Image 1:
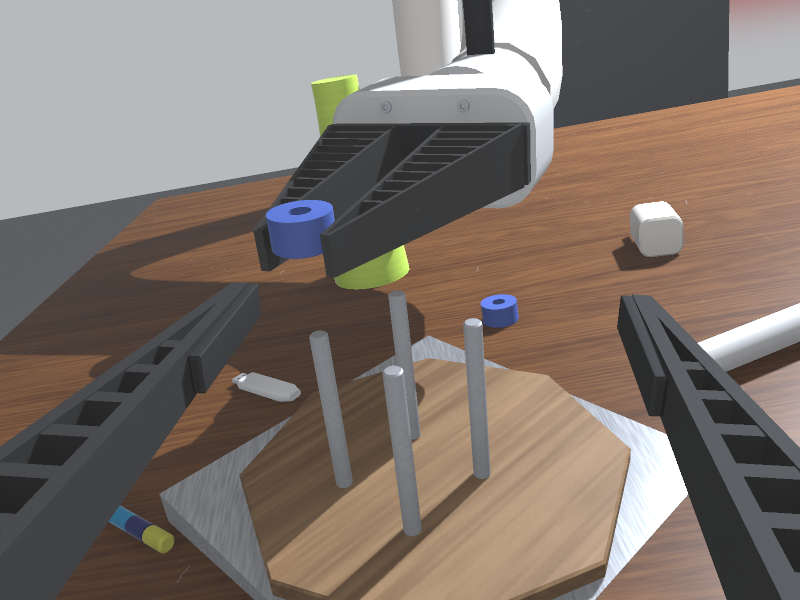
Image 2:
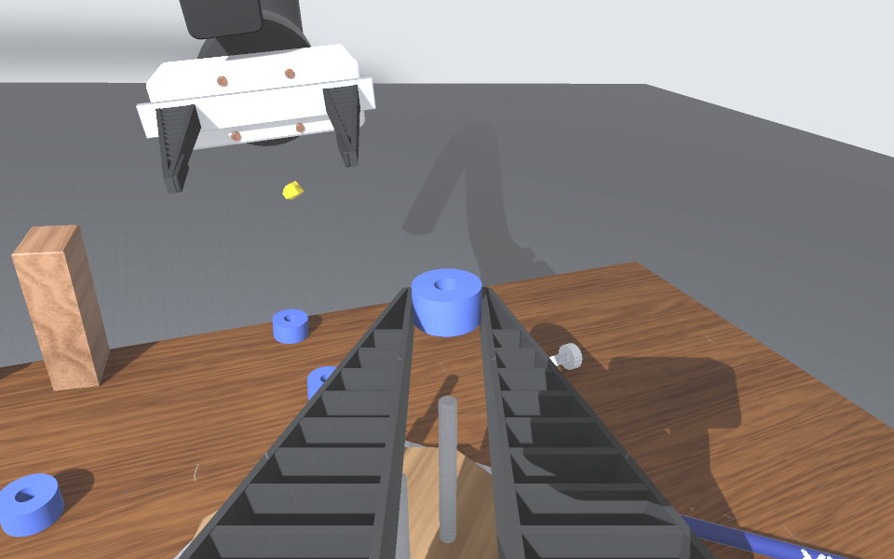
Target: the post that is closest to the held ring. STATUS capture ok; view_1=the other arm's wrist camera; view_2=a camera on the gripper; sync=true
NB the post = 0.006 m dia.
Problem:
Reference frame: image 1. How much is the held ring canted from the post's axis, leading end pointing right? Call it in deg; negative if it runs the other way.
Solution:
-1.1
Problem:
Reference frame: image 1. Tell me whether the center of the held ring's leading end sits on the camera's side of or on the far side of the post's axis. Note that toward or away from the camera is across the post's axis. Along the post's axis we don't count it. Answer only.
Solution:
far side
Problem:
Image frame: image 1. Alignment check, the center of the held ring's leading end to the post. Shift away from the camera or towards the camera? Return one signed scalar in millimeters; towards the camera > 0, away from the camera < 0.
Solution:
0.6
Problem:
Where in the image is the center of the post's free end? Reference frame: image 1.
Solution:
(318, 334)
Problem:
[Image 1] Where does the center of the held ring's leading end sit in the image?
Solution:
(304, 246)
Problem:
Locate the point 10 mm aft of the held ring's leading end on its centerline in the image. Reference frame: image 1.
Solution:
(300, 214)
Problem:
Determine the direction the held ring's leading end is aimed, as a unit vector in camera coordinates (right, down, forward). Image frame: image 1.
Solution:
[0.08, 0.89, 0.44]
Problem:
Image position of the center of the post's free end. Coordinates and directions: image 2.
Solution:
(447, 400)
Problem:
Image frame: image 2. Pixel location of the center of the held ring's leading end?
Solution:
(447, 318)
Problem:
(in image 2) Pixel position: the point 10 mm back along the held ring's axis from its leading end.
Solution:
(446, 288)
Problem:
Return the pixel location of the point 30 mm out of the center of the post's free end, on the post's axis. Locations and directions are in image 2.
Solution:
(447, 317)
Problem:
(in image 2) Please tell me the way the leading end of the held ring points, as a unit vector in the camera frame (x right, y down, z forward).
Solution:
[0.01, 0.89, 0.46]
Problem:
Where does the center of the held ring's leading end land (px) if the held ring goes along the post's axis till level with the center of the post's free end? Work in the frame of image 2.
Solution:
(447, 402)
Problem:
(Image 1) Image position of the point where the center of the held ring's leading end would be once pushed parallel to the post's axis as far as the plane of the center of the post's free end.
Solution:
(320, 332)
